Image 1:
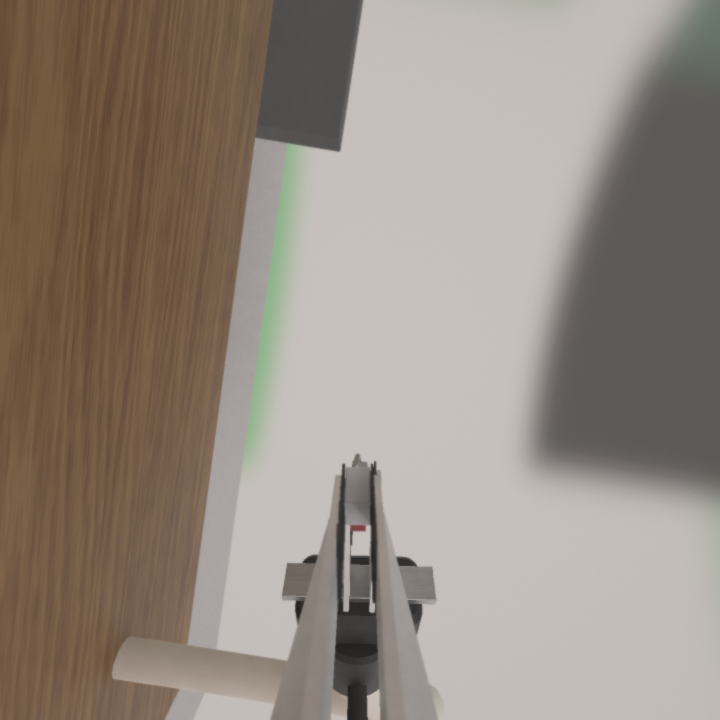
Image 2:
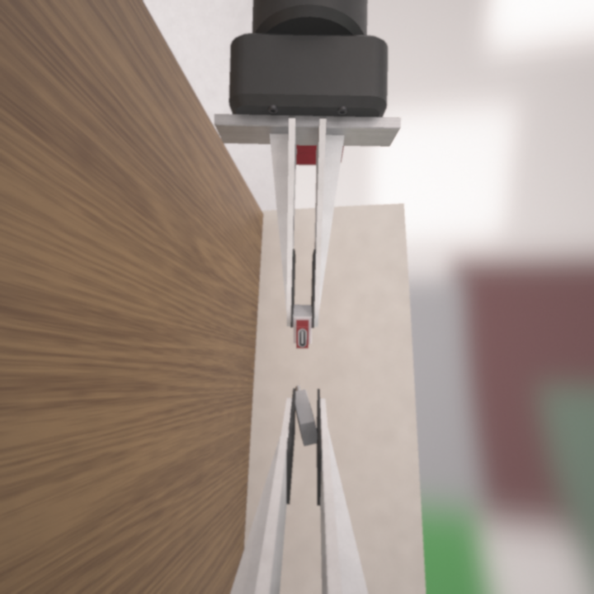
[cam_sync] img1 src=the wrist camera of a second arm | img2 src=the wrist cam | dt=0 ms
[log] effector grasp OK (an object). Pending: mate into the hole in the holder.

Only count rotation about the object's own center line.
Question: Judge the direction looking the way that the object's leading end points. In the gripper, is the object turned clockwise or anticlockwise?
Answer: Anticlockwise
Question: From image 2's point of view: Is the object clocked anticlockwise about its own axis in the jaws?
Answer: Yes
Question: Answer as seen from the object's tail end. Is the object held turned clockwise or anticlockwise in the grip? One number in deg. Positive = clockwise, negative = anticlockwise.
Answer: -9
